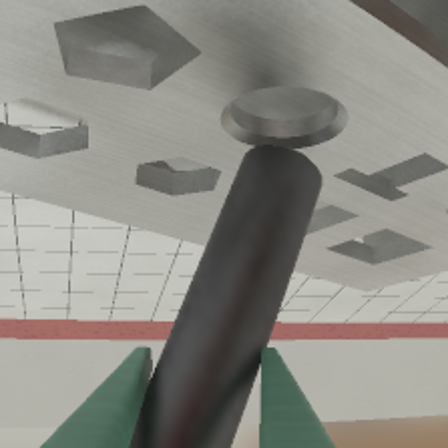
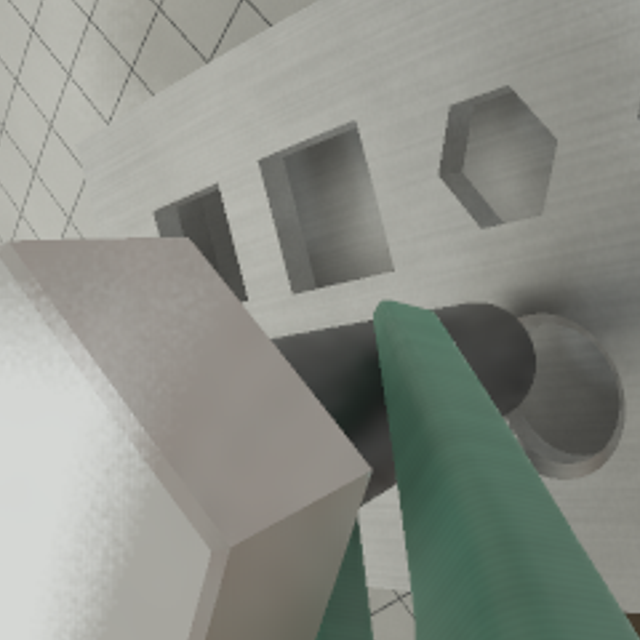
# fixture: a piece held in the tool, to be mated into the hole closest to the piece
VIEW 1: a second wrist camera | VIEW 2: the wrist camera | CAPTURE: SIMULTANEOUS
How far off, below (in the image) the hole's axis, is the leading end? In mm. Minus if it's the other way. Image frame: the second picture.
-8.1
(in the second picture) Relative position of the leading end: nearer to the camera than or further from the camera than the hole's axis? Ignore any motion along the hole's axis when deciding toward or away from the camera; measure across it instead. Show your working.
The second picture: leading end at [481, 360], hole at [550, 398]
The first picture: leading end at [284, 167], hole at [284, 120]
Let g be the gap along the axis, d the offset away from the second picture's camera, and s the offset downward in the second picture
s ≈ -8.1 mm
In the second picture it looks 6.1 mm out along the axis: 0.58 g + 0.81 d + 0.05 s = 6.1
In the first picture it looks 8.8 mm out along the axis: 0.87 g + 0.25 d - 0.43 s = 8.8
Solving: g = 4.8 mm, d = 4.6 mm
=> further
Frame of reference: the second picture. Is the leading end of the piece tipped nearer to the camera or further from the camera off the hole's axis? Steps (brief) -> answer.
If it were straight, the piece would be seen about 38° from end-on
It's seen about 17° from end-on
Its rear end leans 38 - 17 = 21° nearer to the camera, so its leading end points further from the camera
=> further
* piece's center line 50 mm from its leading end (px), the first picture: [188, 417]
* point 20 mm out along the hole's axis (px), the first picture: [286, 226]
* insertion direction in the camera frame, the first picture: [0.02, -0.96, 0.28]
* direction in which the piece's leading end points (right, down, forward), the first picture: [0.33, -0.84, 0.42]
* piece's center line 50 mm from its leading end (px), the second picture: [314, 425]
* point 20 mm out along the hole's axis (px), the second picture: [460, 441]
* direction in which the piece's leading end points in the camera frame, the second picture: [0.51, -0.20, 0.84]
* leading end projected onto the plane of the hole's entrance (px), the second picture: [501, 352]
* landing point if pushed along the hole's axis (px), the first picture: [283, 144]
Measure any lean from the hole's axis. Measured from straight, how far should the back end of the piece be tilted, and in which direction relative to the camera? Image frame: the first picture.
12°, away from the camera
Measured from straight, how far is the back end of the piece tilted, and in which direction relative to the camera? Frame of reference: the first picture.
12°, toward the camera
